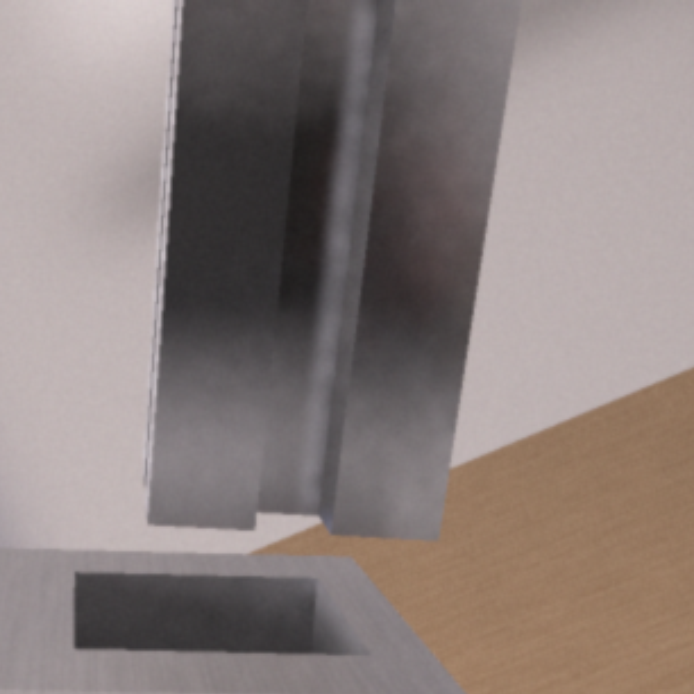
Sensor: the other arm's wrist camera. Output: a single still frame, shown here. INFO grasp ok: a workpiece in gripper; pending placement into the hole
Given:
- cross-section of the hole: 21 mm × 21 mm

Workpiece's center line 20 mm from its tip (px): (305, 220)
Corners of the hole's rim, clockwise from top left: (74, 572), (317, 577), (371, 655), (73, 649)
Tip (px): (275, 500)
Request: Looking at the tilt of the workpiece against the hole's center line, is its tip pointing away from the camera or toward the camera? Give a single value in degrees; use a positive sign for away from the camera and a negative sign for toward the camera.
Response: 1
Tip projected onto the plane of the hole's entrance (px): (267, 610)
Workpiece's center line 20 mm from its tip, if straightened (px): (297, 220)
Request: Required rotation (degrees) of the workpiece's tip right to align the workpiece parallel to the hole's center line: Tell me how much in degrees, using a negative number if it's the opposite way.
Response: 1
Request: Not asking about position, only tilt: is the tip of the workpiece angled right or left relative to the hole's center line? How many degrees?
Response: Left, 1°
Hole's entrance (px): (208, 609)
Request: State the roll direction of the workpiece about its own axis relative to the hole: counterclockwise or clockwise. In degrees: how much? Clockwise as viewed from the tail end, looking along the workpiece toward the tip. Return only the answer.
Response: Clockwise, 2°
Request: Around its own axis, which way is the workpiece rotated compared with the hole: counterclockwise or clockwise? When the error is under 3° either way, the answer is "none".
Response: none
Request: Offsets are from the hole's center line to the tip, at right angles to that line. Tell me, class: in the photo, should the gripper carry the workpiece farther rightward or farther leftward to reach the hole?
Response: It should carry it farther leftward.
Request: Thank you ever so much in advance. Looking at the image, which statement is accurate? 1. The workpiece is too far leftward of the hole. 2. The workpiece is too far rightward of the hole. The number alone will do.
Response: 2
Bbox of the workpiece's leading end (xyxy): [142, 467, 438, 541]
